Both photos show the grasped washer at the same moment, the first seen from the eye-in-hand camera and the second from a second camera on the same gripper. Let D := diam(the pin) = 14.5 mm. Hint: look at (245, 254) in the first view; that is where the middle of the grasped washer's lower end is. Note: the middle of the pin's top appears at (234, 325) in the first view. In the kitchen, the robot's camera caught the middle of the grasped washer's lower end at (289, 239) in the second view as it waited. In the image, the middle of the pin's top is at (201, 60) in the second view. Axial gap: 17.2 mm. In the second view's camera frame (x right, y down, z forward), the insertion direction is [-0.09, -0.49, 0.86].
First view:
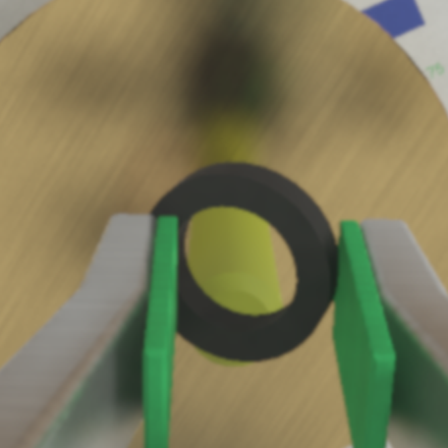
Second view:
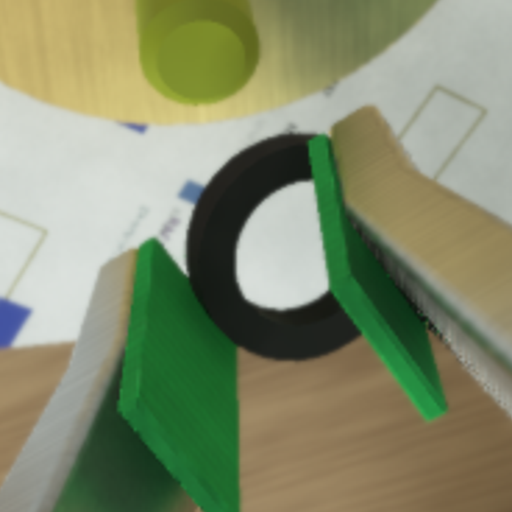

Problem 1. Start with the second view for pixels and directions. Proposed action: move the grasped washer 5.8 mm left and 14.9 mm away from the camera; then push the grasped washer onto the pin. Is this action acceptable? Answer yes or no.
No. That move goes the wrong way. Swing the grasped washer's rear end 16 degrees left and 14 degrees away from the camera, pivoting on its leading end. Move the grasped washer 5.8 mm left and 14.9 mm towards the camera. Then guide it straight on.
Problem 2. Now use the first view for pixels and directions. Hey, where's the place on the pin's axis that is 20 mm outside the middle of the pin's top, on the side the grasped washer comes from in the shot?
(237, 383)
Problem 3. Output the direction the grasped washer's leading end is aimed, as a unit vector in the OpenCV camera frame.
[0.36, -0.28, 0.89]
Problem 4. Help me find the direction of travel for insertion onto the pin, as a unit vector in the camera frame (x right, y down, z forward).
[0.00, -0.20, 0.98]
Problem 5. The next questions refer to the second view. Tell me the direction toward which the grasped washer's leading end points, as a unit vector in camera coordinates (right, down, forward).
[-0.32, -0.20, 0.93]
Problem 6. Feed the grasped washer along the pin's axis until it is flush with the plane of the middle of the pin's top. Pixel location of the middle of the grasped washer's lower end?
(269, 155)
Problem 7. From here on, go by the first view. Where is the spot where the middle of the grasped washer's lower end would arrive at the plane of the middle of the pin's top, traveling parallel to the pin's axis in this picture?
(241, 217)
